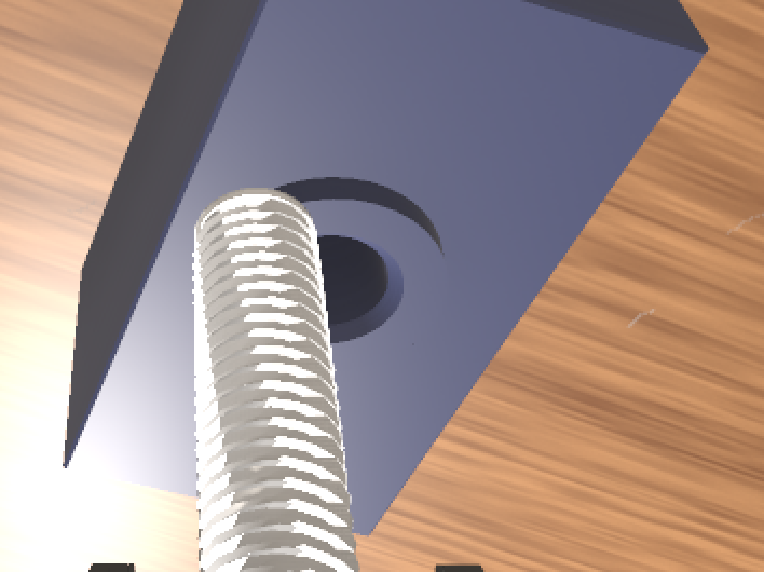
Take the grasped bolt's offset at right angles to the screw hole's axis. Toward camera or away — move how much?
18 mm away from the camera.

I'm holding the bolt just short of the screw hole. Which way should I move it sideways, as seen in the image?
Right.

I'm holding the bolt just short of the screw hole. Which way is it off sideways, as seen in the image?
Left.
